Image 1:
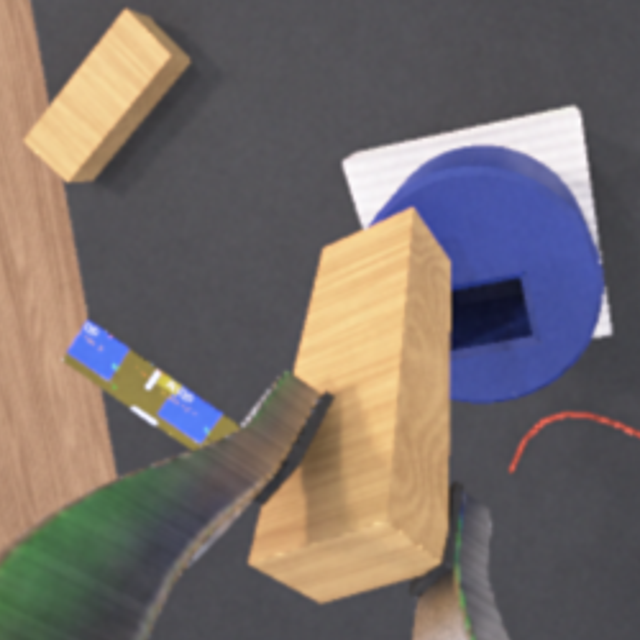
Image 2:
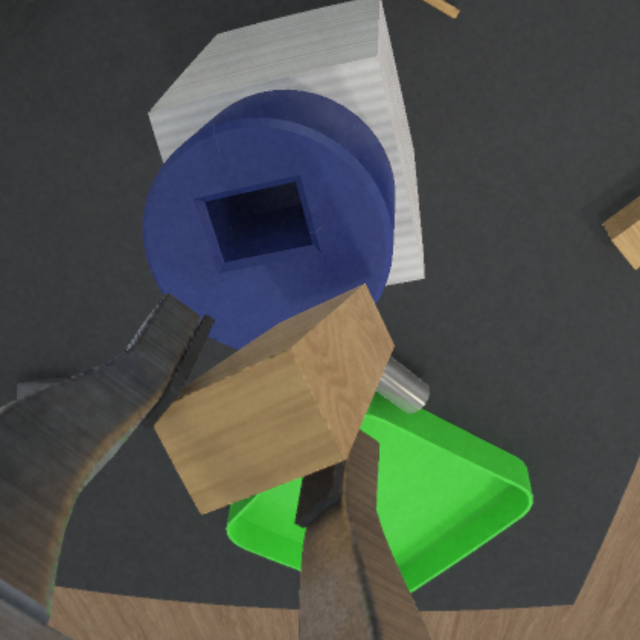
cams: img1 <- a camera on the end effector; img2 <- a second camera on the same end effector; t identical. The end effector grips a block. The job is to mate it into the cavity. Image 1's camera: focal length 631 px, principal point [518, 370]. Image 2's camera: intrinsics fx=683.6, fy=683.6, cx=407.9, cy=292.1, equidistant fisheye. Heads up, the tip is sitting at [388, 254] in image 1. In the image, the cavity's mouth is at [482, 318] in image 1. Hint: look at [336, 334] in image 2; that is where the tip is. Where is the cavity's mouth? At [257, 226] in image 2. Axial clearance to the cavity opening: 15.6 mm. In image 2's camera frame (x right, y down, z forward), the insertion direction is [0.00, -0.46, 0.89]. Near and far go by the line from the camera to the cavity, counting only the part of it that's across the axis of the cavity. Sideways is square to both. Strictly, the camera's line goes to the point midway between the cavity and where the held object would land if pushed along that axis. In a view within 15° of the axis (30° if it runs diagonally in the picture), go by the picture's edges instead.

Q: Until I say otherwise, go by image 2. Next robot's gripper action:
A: Swing the block's tail end 10° right and 18° away from the camera, pivoting on its tip. Roll it 14° clockwise, as seen from its tail end. Shift the block 27.4 mm left and 13.7 mm toward the camera. Then slide it straight in.

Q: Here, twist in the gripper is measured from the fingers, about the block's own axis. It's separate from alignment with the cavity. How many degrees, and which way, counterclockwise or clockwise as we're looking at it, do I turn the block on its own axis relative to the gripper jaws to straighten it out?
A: 25 degrees counterclockwise
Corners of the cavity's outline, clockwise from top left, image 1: [430, 296], [520, 279], [533, 339], [446, 354]
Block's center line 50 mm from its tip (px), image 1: [367, 422]
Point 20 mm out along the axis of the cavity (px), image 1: [478, 349]
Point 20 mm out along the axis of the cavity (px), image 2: [239, 258]
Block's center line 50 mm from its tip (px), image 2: [288, 386]
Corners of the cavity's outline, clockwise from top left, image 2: [202, 204], [294, 184], [311, 247], [222, 265]
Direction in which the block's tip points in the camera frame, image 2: [0.06, -0.12, 0.99]
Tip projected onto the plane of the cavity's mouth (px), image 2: [341, 304]
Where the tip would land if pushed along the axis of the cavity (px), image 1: [399, 236]

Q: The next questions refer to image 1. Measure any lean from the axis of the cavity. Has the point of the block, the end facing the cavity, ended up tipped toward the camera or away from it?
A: Toward the camera

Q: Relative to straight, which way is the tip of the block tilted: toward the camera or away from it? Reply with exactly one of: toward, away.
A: toward
